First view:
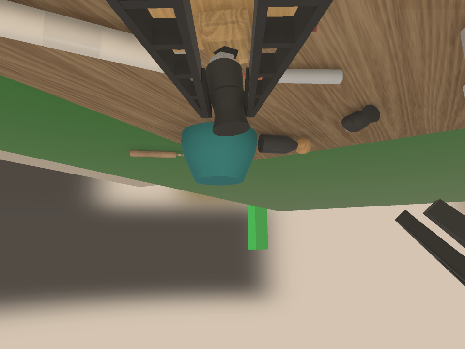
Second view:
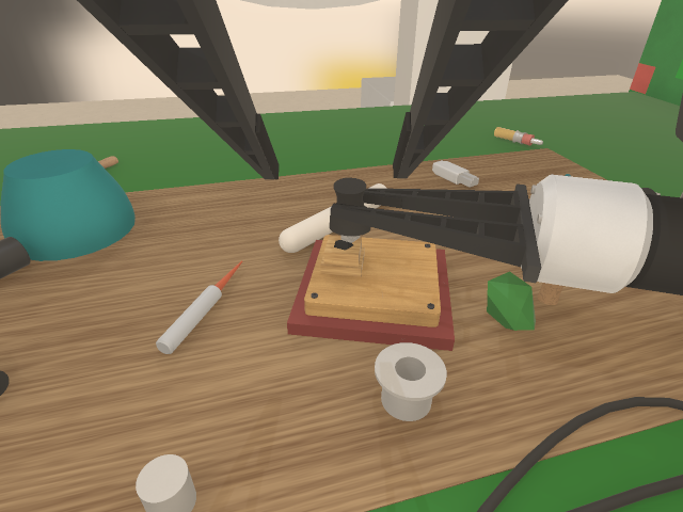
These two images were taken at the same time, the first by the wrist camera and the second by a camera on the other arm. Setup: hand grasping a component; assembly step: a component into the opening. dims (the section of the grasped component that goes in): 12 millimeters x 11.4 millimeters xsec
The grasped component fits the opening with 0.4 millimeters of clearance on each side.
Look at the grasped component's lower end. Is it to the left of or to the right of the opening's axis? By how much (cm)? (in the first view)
0.22 cm left
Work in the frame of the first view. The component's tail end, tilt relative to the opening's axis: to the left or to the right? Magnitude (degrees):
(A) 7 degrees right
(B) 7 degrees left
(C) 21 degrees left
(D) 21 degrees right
A
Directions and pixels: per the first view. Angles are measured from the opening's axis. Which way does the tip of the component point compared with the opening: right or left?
Left
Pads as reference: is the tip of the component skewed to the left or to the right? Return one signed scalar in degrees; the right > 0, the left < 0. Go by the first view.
-7
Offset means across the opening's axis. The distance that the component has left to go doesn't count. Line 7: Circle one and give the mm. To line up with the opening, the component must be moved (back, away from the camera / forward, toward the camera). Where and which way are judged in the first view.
Back, away from the camera, 3.6 mm
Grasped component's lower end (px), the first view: (222, 58)
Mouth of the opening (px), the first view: (226, 53)
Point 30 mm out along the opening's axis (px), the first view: (226, 109)
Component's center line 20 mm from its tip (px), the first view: (227, 95)
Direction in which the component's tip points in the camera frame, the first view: [-0.12, -0.97, 0.21]
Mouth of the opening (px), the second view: (343, 244)
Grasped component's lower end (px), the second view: (349, 237)
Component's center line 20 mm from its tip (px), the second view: (349, 210)
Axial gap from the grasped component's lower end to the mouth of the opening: 0.49 cm
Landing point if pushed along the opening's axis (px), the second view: (349, 243)
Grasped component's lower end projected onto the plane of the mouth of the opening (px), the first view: (222, 49)
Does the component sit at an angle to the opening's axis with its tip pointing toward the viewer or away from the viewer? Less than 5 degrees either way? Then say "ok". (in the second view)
Away
